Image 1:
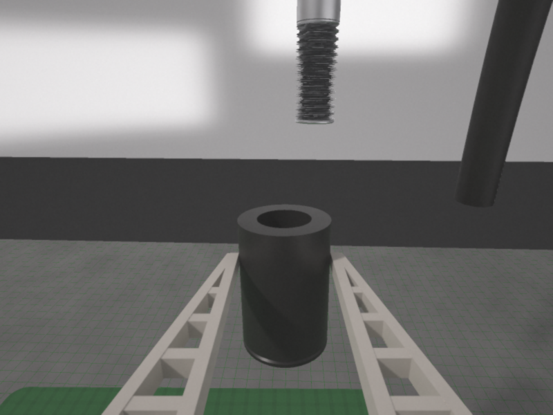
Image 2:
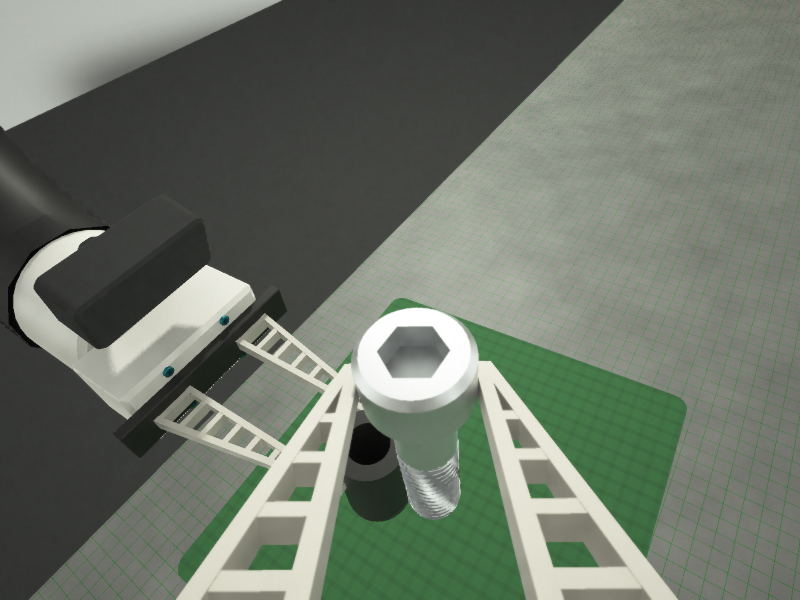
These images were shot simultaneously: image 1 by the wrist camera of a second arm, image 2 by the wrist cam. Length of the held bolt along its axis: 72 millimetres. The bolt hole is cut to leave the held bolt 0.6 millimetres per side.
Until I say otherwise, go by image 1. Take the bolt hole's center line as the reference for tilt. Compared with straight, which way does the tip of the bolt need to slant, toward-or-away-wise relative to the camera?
Toward the camera
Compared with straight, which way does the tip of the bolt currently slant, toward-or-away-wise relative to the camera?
Away from the camera
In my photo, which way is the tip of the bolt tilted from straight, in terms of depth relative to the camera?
Away from the camera
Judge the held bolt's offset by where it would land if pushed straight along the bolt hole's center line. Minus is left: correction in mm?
-10 mm
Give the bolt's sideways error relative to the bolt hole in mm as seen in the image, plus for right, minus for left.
+10 mm
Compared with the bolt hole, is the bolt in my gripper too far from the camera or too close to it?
It's too far from the camera.
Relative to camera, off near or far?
Far
